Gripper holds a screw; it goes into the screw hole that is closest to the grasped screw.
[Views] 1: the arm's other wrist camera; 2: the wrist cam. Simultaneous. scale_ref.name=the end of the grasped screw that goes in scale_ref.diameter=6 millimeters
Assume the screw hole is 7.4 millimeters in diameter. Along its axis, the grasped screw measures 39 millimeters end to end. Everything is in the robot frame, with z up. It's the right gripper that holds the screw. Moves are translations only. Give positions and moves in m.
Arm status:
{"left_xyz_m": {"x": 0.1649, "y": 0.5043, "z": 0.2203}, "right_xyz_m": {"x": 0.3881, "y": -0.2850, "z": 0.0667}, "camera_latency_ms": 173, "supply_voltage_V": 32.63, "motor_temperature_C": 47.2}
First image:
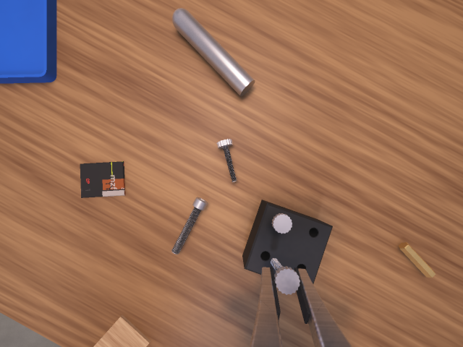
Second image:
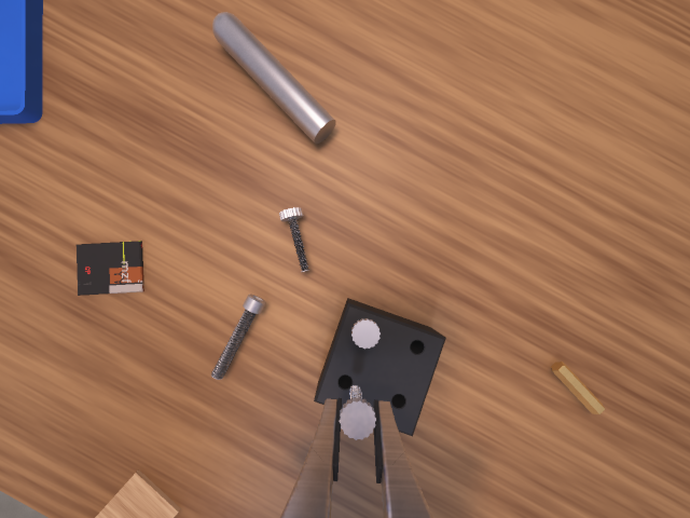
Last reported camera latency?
173 ms

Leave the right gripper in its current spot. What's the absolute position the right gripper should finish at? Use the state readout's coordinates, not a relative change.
{"x": 0.3881, "y": -0.2850, "z": 0.0667}
